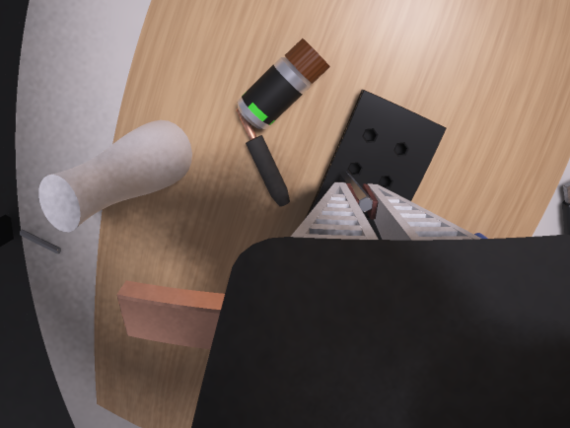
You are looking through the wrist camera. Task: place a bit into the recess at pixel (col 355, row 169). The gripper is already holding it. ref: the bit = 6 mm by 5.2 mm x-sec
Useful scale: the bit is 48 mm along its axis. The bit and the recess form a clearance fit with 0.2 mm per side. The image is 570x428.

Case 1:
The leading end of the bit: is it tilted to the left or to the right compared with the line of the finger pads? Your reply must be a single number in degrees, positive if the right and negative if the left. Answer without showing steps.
0.1

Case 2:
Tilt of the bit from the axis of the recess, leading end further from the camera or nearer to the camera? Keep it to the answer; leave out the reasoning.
further

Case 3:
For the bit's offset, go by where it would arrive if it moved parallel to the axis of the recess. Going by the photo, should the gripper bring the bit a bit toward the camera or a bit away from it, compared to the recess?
A bit toward the camera, 2.6 mm.

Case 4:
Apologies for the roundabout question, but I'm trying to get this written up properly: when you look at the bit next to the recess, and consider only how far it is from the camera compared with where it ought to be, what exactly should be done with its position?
Move it closer to the camera

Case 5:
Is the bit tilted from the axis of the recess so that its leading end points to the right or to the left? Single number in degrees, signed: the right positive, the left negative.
-7.9

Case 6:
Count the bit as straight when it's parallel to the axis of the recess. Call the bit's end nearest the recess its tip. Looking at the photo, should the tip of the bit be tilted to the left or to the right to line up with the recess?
To the right.

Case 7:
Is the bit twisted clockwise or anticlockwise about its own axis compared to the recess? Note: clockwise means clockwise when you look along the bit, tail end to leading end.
anticlockwise

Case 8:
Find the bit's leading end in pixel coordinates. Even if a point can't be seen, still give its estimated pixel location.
[344, 177]

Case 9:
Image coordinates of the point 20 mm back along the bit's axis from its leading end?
[352, 186]

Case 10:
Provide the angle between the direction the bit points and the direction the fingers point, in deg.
6.7

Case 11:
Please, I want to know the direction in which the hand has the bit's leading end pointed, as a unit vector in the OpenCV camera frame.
[0.00, -0.16, 0.99]

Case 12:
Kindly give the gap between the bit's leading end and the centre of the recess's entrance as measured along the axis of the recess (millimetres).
1.9

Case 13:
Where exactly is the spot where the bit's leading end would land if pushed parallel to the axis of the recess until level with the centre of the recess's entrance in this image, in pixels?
[344, 176]

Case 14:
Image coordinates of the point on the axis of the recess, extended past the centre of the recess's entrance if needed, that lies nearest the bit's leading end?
[355, 170]
